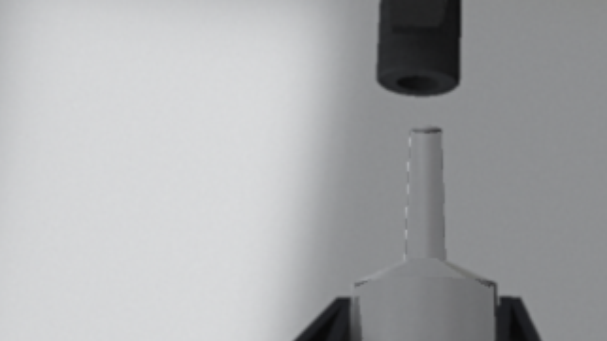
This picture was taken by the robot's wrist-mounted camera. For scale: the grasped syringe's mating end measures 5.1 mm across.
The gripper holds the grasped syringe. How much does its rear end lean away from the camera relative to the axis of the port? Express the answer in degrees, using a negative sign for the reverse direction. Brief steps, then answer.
Leading end at (425, 129)
20 mm back along its center line: (425, 285)
If it were straight, that would be at (421, 284)
The difference has a component of 1.5 px away from the camera
At about 1.31 px/mm, that's 1.5 / 1.31 = 1.1 mm
Its rear end leans asin(1.1 / 20) = 3° that way, so its leading end points towards the camera
So: 3
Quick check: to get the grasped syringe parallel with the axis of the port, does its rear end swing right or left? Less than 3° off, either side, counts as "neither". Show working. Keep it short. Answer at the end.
Leading end at (425, 129)
20 mm back along its center line: (425, 285)
If it were straight, that would be at (421, 284)
The difference has a component of 4.1 px right
At about 8.17 px/mm, that's 4.1 / 8.17 = 0.5 mm
Its rear end leans asin(0.5 / 20) = 1° that way, so its leading end points left
So: neither
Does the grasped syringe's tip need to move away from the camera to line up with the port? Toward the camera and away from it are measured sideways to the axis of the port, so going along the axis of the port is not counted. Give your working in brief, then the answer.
Leading end at (425, 129), port at (418, 83)
Gap along the axis ≈ 8.7 mm
Pushed straight in, it lands at (428, 66)
Its miss has a component of 17.9 px towards the camera
Scale that way ≈ 2.68 px/mm
Offset = 17.9 / 2.68 = 6.7 mm
So: yes
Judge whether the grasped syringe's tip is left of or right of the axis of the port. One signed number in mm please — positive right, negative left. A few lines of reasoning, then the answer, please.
Leading end at (425, 129), port at (418, 83)
Gap along the axis ≈ 8.7 mm
Pushed straight in, it lands at (428, 66)
Its miss has a component of 9.2 px right
Scale that way ≈ 7.55 px/mm
Offset = 9.2 / 7.55 = 1.2 mm
So: 1.2
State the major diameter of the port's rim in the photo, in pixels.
44 px
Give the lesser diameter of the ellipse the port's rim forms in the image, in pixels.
15 px
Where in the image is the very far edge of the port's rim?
(418, 91)
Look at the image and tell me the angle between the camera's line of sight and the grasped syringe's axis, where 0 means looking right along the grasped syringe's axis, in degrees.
76°
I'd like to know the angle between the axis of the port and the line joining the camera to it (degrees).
70°
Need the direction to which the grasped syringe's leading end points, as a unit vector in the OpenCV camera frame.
[-0.02, -0.98, 0.22]
